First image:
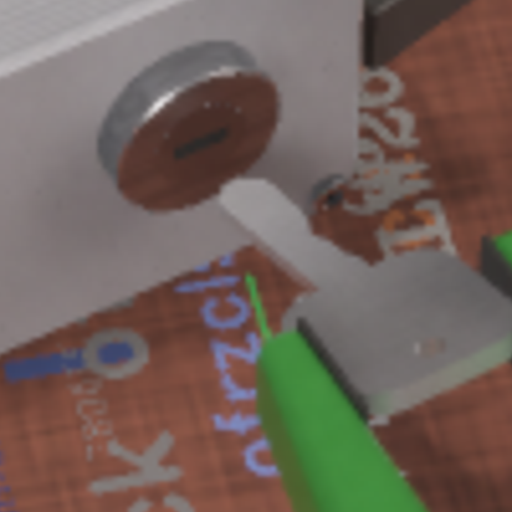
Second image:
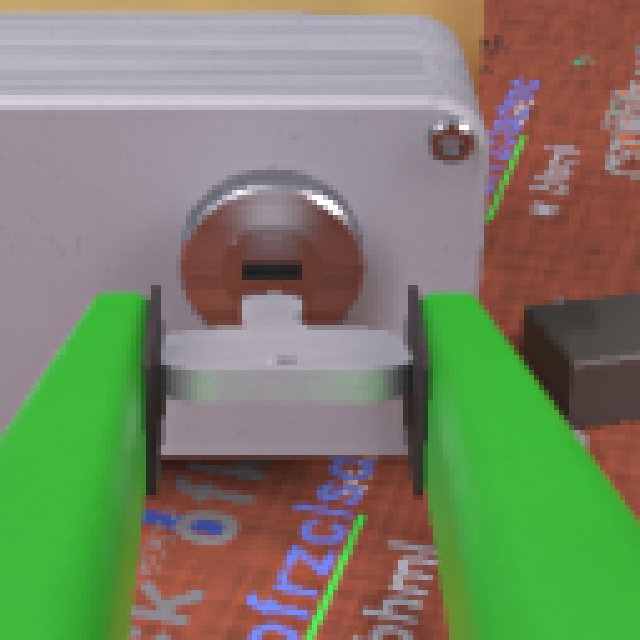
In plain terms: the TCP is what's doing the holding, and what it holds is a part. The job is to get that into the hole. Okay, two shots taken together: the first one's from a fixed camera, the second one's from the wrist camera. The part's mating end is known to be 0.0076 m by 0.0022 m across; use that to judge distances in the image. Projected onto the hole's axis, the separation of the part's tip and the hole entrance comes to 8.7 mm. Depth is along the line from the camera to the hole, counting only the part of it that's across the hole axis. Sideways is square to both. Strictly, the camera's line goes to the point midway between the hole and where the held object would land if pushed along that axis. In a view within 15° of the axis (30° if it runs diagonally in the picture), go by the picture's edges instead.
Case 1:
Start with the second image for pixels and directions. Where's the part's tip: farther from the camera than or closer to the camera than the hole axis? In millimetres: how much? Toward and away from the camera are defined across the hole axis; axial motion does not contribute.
Farther, 0.1 mm
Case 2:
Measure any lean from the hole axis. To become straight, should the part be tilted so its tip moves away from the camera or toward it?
It should be tilted so its tip moves toward the camera.
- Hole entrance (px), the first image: [201, 143]
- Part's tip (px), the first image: [233, 188]
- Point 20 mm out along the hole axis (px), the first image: [276, 246]
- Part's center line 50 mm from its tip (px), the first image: [430, 354]
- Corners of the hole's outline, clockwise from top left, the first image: [174, 148], [227, 125], [227, 138], [174, 160]
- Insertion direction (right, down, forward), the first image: [-0.51, -0.76, 0.40]
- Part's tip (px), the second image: [271, 302]
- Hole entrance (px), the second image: [271, 271]
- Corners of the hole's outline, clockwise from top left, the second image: [242, 262], [301, 262], [301, 279], [242, 279]
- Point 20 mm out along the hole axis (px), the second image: [272, 344]
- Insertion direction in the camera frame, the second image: [0.00, -0.50, 0.86]
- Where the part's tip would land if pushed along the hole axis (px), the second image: [271, 271]
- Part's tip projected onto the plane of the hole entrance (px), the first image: [200, 143]
